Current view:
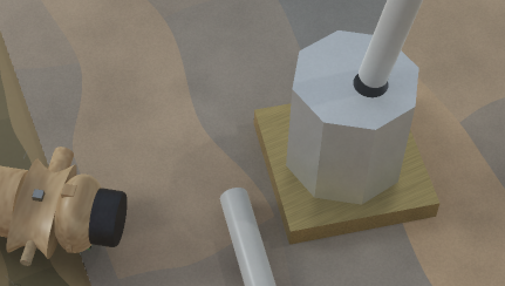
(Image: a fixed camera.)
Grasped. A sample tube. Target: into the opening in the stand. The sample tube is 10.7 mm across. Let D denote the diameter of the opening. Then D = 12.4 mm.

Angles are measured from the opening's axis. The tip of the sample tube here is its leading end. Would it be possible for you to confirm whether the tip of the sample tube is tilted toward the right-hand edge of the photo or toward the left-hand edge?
It is tilted toward the left-hand edge.
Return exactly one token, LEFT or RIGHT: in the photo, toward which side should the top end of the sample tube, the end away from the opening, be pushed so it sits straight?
LEFT
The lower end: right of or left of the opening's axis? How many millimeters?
right, 0.2 mm
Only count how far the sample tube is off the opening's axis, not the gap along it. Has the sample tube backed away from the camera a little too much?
Yes
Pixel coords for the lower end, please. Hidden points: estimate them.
(372, 77)
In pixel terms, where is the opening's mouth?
(370, 83)
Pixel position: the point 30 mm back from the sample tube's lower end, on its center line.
(396, 20)
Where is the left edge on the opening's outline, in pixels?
(353, 80)
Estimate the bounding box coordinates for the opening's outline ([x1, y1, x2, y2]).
[353, 70, 388, 97]
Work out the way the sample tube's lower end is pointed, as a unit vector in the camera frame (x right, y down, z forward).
[-0.18, 0.60, 0.78]
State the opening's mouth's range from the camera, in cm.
38.4 cm
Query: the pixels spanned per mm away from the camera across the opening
2.2
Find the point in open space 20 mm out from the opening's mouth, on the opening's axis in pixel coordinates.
(377, 45)
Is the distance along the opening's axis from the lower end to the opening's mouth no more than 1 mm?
yes
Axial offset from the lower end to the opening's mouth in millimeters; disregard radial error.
0.9 mm
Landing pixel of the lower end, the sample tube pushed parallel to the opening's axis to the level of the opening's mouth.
(372, 78)
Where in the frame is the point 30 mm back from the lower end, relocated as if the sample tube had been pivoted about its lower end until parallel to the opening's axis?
(382, 18)
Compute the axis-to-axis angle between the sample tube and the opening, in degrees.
9°
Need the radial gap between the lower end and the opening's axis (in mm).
2.4 mm
